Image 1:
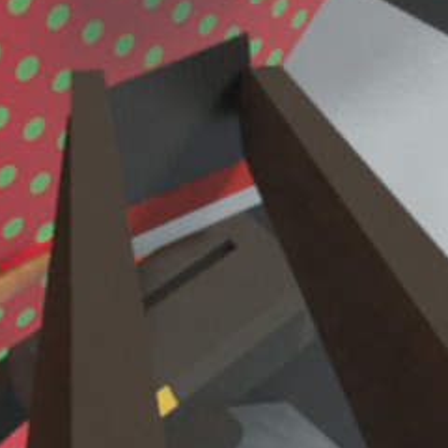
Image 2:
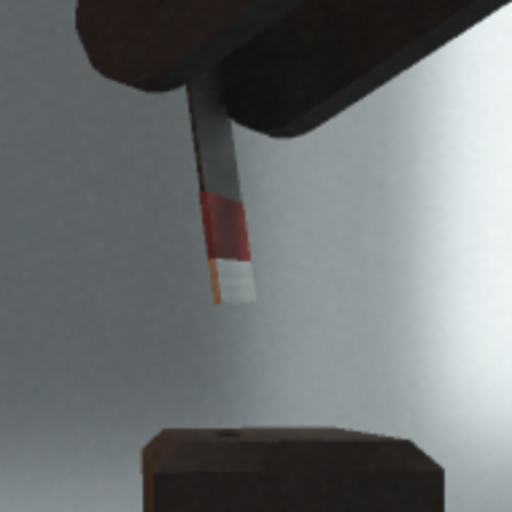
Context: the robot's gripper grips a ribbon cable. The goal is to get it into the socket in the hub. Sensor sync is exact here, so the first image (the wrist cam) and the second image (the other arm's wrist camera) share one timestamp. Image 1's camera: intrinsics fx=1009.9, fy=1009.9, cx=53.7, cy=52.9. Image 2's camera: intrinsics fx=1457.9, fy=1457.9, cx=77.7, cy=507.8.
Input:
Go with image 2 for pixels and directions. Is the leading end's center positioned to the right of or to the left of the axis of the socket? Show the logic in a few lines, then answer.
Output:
Leading end at [236, 302], socket at [228, 432]
Gap along the axis ≈ 12.5 mm
Pushed straight in, it lands at [236, 431]
Its miss has a component of 8.7 px to the right
Scale that way ≈ 10.39 px/mm
Offset = 8.7 / 10.39 = 0.8 mm
So: Right
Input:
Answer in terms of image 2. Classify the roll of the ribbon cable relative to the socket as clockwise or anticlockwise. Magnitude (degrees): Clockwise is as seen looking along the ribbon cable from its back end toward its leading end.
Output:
14° clockwise
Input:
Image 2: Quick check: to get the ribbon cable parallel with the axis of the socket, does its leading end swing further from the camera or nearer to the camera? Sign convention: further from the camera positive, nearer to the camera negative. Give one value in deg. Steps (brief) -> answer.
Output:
If it were straight, the ribbon cable would be seen about 93° from end-on
It's seen about 91° from end-on
Its back end leans 93 - 91 = 2° nearer to the camera, so its leading end points further from the camera
So: -2
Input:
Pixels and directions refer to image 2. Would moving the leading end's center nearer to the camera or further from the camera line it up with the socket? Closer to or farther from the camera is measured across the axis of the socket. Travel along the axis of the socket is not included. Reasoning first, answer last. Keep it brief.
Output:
Image 2: leading end at [236, 302], socket at [228, 432]
Image 1: leading end at [193, 229], socket at [175, 281]
Let g be the gap along the axis, d the offset away from image 2's camera, and s the offset to the right in image 2
s ≈ 0.8 mm
In image 2 it looks 12.6 mm out along the axis: 1.0 g + 0.03 d = 12.6
In image 1 it looks 2.4 mm across the axis (right is positive): 0.79 d + 0.61 s = 2.4
Solving: g = 12.5 mm, d = 2.4 mm
So: Nearer
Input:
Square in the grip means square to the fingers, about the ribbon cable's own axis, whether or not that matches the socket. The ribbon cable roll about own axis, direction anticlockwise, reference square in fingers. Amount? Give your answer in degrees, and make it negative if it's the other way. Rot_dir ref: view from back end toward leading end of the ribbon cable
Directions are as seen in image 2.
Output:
+21
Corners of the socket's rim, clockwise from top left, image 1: [111, 318], [227, 237], [237, 246], [119, 328]
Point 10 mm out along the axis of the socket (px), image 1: [176, 243]
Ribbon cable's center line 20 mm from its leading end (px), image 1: [180, 130]
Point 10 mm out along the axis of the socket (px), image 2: [227, 327]
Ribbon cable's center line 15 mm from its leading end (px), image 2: [215, 145]
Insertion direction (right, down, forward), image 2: [0.01, 1.00, 0.08]
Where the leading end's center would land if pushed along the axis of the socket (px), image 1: [191, 278]
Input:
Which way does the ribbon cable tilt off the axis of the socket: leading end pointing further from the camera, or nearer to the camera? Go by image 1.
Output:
Nearer
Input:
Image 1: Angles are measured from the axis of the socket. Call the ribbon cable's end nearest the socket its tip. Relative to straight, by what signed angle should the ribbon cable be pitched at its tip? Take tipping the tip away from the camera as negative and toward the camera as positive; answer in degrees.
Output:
-4°
